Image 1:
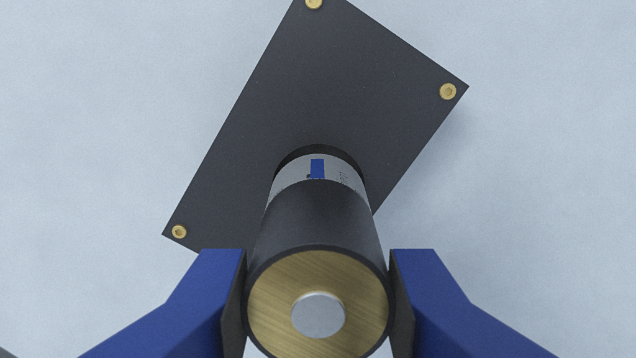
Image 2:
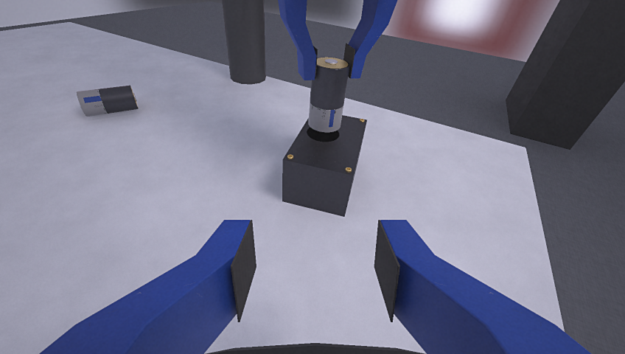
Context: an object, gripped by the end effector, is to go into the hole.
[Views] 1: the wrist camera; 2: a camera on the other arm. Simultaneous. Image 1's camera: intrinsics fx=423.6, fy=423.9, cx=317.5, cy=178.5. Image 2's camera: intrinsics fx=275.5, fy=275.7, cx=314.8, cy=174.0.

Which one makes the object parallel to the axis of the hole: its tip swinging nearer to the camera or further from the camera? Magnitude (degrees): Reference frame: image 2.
0 degrees
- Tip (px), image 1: [317, 199]
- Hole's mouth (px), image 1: [318, 188]
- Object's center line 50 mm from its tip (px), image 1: [317, 282]
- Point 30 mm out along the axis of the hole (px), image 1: [318, 225]
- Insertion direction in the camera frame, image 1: [0.00, -0.35, 0.94]
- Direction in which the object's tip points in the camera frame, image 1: [0.00, -0.35, 0.94]
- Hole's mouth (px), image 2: [323, 132]
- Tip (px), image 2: [324, 124]
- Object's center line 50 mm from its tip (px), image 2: [329, 75]
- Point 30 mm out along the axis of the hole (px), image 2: [326, 106]
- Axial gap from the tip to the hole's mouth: 10.4 mm
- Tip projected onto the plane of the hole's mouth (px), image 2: [323, 133]
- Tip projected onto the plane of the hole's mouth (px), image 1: [317, 188]
